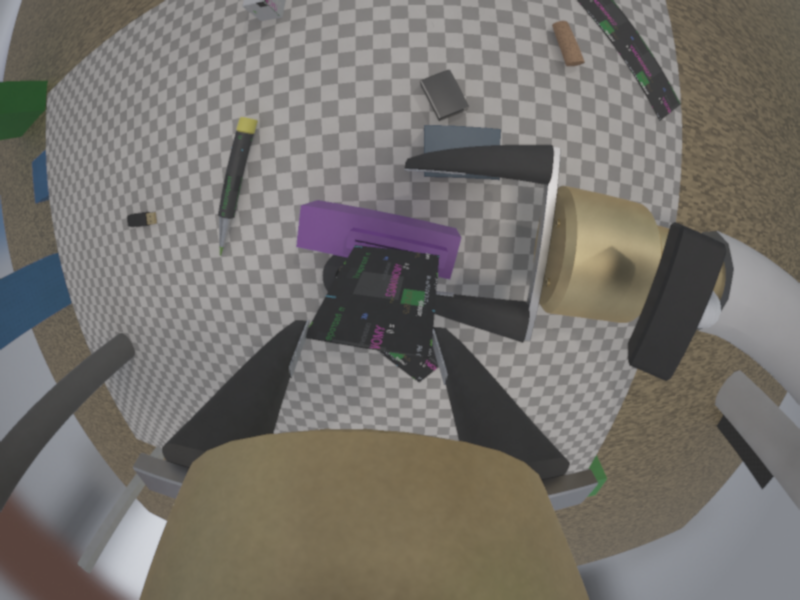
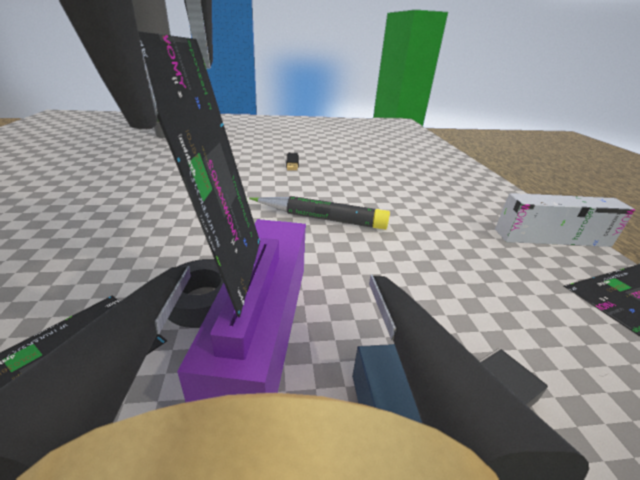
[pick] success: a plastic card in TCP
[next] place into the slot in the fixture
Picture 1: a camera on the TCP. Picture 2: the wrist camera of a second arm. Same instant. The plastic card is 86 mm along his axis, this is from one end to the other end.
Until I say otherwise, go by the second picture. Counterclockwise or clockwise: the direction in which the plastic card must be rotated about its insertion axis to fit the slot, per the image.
clockwise
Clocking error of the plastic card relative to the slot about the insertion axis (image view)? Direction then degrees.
CCW 7 deg
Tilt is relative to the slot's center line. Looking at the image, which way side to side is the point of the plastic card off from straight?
Right
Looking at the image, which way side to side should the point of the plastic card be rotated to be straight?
Left
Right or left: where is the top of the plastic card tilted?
left
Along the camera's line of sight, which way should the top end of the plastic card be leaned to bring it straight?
Toward the camera
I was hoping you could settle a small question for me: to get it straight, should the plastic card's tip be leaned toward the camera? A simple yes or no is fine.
No
